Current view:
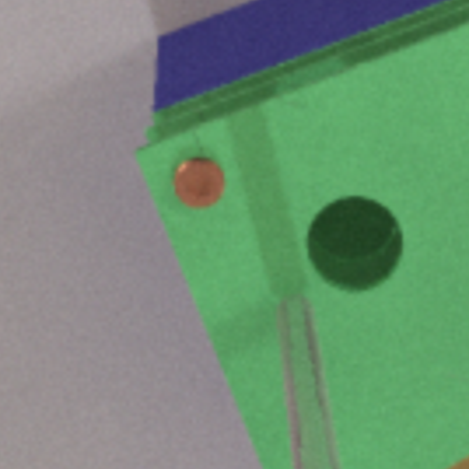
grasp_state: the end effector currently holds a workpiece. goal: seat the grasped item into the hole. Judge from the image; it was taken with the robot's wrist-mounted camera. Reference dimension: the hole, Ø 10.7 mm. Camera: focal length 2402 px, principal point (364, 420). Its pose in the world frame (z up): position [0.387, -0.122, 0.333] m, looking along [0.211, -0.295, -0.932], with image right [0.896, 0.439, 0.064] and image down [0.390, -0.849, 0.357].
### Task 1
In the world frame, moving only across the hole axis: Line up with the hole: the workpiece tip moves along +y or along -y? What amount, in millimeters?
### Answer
+y, 9 mm
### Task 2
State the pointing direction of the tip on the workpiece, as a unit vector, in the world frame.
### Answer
[0.02, -0.04, -1.00]
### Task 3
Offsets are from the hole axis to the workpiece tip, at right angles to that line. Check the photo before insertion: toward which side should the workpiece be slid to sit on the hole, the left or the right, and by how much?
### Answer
The right, 7 mm
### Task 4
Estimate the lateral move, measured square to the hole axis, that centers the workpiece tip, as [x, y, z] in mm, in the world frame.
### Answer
[2.9, 9.2, -0.5]
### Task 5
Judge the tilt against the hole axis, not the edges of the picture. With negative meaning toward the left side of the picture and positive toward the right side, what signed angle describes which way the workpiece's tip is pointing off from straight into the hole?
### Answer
-2°
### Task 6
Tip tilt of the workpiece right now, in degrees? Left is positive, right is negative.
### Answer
+2°
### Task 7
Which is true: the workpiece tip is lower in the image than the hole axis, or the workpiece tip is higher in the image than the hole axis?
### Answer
lower
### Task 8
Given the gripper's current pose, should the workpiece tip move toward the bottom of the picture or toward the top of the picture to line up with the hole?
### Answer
up
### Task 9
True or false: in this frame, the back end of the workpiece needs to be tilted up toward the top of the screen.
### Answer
True
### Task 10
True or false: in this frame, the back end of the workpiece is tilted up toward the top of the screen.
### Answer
False
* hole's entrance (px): (354, 244)
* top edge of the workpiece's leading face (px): (295, 294)
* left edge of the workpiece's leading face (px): (275, 313)
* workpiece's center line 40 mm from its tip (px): (311, 429)
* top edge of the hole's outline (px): (354, 196)
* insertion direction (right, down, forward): [-0.02, -0.26, 0.97]
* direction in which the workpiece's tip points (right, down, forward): [-0.07, -0.32, 0.95]
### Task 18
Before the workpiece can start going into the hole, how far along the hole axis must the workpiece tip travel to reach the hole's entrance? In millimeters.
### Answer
Hard to tell from nearly end-on: about 0 to 22 mm. A side view would help.
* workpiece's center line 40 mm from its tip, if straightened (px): (293, 403)
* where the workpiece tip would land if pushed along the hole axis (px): (295, 307)
